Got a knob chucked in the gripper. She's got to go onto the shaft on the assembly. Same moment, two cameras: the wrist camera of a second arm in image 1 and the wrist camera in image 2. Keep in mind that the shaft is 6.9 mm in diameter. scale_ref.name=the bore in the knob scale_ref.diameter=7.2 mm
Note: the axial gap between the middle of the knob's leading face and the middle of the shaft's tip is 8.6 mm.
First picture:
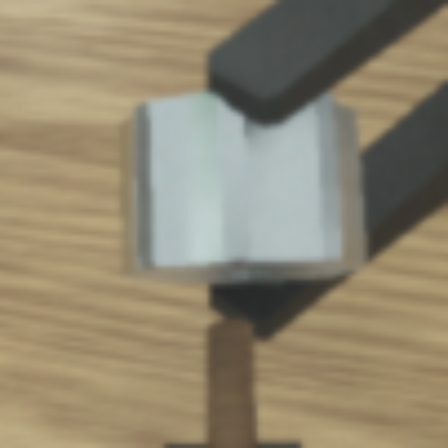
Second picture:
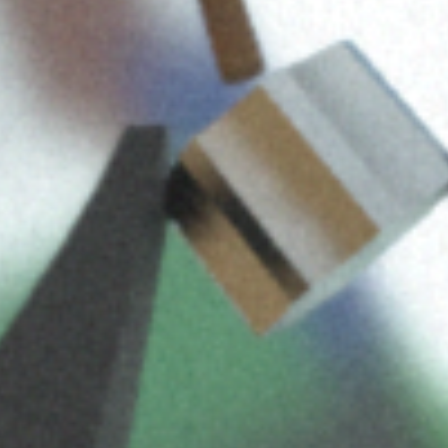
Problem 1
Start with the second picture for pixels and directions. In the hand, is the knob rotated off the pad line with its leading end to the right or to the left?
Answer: Left

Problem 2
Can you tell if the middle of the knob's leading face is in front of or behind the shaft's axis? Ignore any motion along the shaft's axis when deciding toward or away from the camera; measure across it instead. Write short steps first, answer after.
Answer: The second picture: leading end at (260, 124), shaft at (243, 74)
The first picture: leading end at (244, 274), shaft at (229, 329)
Let g be the gap along the axis, d the offset away from the second picture's camera, and s the offset to the right in the second picture
s ≈ 0.2 mm
In the second picture it looks 7.2 mm out along the axis: 0.94 g + 0.35 d = 7.2
In the first picture it looks 2.4 mm across the axis (right is positive): -1.0 d + 0.1 s = 2.4
Solving: g = 8.5 mm, d = -2.4 mm
Answer: In front

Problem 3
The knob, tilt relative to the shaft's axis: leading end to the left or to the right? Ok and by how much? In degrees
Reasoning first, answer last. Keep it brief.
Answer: Leading end at (260, 124)
20 mm back along its center line: (352, 237)
If it were straight, that would be at (303, 262)
The difference has a component of 54.7 px to the right
At about 7.68 px/mm, that's 54.7 / 7.68 = 7.1 mm
Its back end leans asin(7.1 / 20) = 21° that way, so its leading end points to the left
Answer: Left, 21 degrees

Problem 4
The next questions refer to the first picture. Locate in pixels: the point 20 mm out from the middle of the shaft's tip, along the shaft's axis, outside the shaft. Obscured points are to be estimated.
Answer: (225, 207)

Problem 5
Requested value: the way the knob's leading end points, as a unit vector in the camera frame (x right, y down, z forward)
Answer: [0.03, 0.99, -0.13]

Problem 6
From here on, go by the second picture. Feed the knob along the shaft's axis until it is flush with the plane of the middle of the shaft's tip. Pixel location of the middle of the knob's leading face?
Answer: (243, 68)

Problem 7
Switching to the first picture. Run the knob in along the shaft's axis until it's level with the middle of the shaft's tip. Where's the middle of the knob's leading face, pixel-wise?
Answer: (246, 328)
